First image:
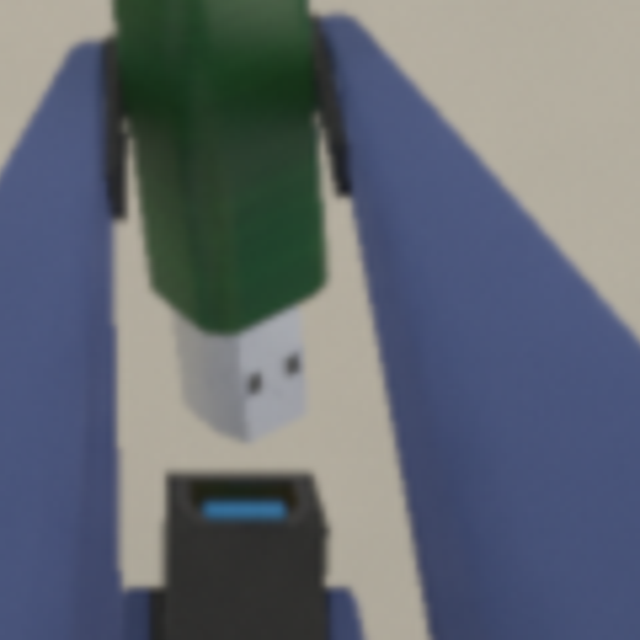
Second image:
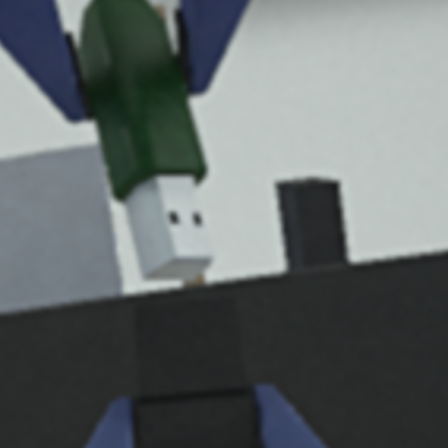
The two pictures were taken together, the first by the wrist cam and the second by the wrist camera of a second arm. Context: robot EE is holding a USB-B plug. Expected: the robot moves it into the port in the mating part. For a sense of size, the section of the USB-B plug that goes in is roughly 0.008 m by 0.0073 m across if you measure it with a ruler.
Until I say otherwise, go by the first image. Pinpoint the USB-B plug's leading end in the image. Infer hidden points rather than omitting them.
(251, 408)
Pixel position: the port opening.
(244, 500)
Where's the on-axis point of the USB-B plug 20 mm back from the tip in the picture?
(230, 196)
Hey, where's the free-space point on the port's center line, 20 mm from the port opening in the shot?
(254, 263)
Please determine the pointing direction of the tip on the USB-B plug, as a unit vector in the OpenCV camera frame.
[0.12, 0.90, 0.43]
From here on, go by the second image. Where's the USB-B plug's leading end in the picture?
(182, 270)
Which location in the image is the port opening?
(186, 328)
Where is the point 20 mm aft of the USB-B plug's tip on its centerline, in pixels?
(147, 136)
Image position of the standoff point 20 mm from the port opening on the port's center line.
(175, 210)
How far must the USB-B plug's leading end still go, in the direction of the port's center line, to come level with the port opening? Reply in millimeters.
8 mm
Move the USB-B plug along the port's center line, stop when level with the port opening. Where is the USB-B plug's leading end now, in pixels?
(187, 323)
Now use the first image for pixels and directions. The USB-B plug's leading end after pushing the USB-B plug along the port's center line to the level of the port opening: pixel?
(247, 506)
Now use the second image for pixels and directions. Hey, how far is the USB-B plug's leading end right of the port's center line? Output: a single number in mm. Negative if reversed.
0
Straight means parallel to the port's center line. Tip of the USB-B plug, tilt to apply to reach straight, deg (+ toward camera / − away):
19°
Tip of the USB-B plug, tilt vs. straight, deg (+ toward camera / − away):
-19°
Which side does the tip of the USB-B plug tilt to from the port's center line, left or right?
Right
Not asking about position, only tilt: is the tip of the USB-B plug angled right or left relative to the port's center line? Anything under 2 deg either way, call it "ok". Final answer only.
Right
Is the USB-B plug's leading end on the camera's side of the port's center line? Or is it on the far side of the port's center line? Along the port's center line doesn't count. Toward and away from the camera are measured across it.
Camera's side
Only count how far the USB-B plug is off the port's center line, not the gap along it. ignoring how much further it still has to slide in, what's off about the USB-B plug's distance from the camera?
it's too close
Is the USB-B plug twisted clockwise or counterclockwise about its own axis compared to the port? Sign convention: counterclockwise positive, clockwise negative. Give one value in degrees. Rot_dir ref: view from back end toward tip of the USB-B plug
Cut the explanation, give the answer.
+30
